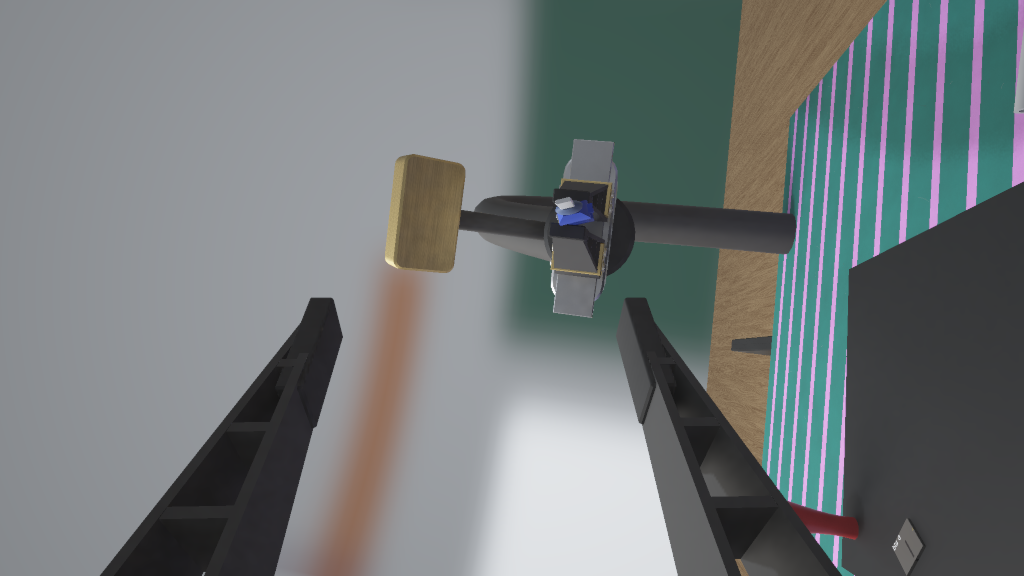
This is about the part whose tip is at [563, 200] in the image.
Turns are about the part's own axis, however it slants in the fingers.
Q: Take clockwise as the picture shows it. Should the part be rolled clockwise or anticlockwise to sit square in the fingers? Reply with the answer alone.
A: Clockwise
